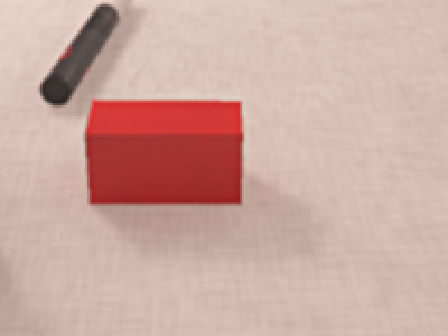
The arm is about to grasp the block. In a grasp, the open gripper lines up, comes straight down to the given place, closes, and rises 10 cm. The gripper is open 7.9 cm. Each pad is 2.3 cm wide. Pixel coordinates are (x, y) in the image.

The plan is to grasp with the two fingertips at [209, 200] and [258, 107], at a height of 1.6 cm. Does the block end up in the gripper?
Yes.
